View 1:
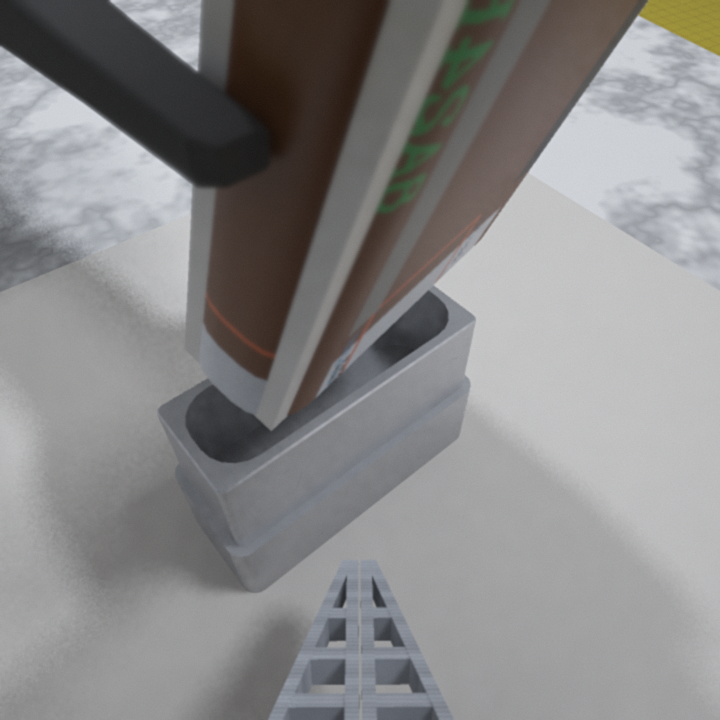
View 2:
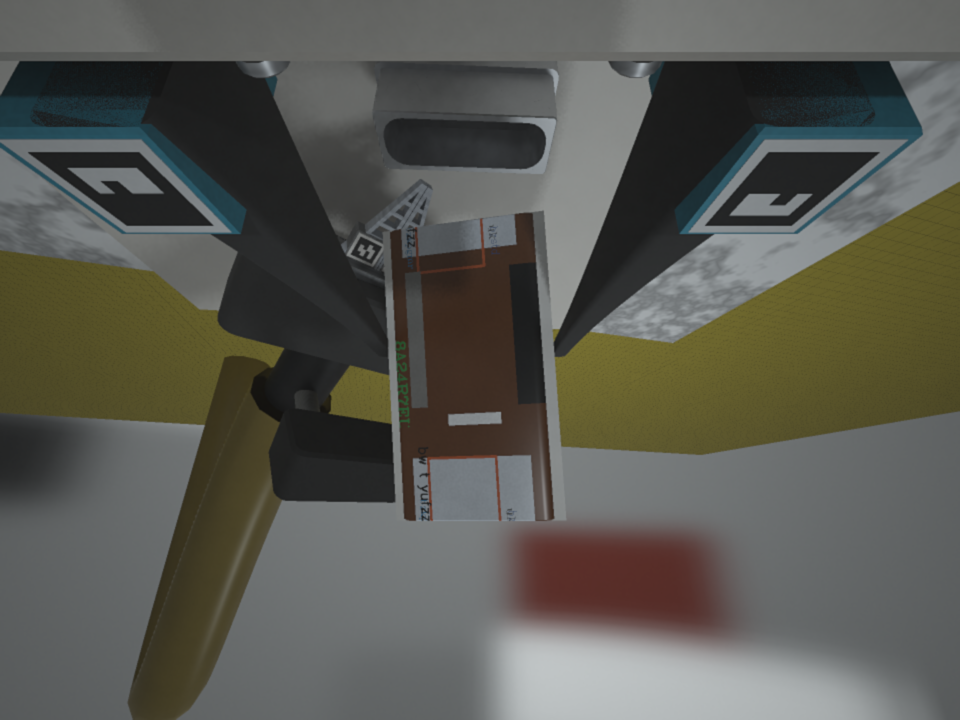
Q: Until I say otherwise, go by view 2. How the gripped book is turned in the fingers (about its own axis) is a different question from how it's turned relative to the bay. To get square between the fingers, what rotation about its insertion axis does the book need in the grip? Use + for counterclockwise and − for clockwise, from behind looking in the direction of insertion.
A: -10°

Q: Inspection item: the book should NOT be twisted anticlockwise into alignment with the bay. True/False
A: True

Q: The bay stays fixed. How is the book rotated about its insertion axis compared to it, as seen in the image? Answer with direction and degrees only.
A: counterclockwise 12 degrees

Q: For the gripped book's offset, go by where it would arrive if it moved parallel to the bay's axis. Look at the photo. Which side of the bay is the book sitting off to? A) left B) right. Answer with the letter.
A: B

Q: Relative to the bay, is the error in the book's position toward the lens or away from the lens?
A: Away from the lens

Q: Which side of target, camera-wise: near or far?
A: Far.

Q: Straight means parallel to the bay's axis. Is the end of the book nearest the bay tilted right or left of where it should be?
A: left

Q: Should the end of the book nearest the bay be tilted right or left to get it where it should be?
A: right

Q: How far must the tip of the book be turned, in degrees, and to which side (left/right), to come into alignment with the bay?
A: 6 degrees, right

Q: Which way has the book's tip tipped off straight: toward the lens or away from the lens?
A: Toward the lens, by 18°.

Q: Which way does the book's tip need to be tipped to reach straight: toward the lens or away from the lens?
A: Away from the lens, by 18°.
